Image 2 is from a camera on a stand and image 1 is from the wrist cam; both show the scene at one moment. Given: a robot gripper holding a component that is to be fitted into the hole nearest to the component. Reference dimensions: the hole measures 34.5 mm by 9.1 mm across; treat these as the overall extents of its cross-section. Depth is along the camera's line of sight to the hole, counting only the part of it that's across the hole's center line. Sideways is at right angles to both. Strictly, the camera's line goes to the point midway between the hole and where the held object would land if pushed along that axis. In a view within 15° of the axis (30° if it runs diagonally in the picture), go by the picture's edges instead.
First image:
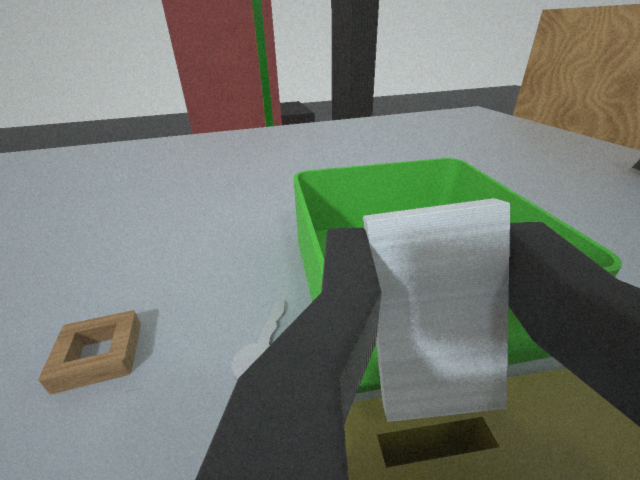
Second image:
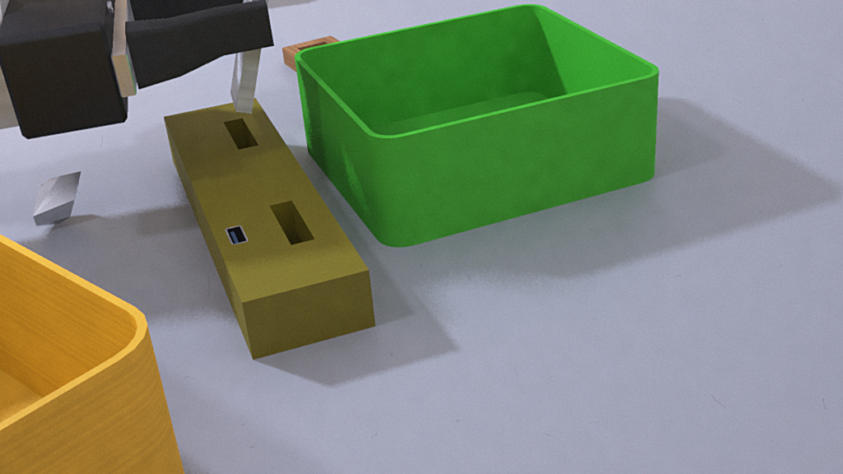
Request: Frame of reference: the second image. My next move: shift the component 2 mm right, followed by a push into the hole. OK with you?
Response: Not yet. That move goes the wrong way. Tilt the component's top 17° left and 7° toward the camera, pivoting on its lower end. Twist it 7° counterclockwise, as seen from its top. Shift the component 2 mm left. Then slide it straight in.
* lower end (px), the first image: (441, 406)
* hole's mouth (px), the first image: (437, 440)
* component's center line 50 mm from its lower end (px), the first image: (434, 236)
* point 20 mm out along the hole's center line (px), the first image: (449, 402)
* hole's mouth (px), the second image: (240, 133)
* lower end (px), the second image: (240, 103)
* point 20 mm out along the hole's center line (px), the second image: (233, 92)
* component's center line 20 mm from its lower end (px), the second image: (246, 59)
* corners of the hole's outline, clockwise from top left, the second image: (223, 122), (242, 118), (258, 145), (238, 149)
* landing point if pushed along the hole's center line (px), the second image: (245, 132)
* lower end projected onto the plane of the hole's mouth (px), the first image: (433, 432)
